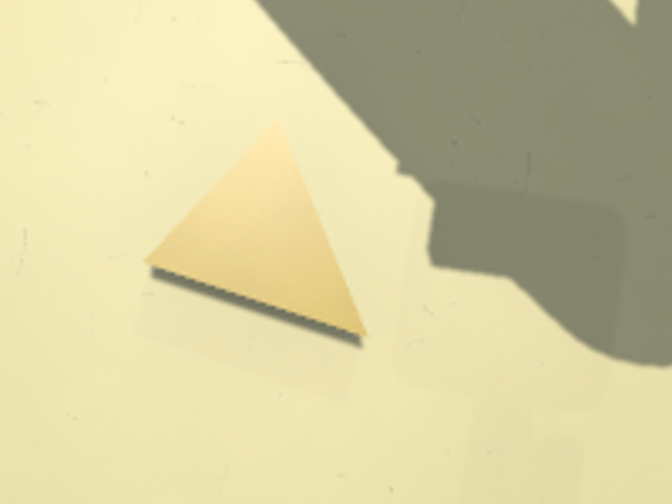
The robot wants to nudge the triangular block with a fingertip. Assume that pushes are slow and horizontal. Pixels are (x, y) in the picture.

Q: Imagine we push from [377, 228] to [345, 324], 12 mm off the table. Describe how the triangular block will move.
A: It slides, and turns clockwise by about 30° (seen from above).
